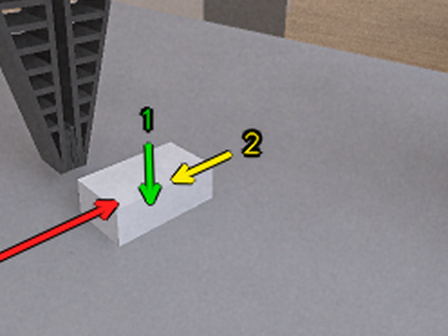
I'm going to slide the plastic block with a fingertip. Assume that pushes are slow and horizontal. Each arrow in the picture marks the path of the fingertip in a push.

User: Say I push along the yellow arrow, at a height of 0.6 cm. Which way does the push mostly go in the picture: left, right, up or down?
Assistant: left

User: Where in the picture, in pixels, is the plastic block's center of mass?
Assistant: (147, 188)

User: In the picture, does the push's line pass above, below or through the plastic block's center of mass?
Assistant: Through it

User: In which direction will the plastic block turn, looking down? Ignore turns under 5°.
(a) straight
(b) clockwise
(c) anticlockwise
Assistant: a
